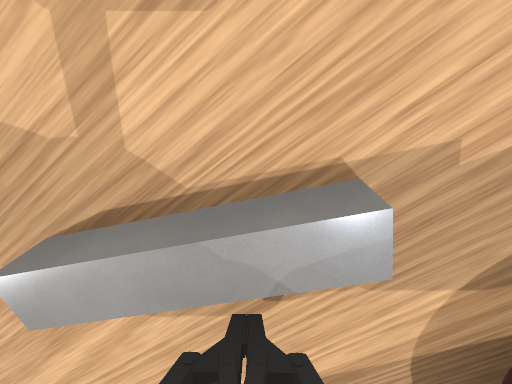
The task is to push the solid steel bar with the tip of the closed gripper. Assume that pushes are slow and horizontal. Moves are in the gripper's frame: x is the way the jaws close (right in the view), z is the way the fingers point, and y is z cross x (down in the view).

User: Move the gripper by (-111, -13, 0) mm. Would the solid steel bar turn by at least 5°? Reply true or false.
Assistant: false
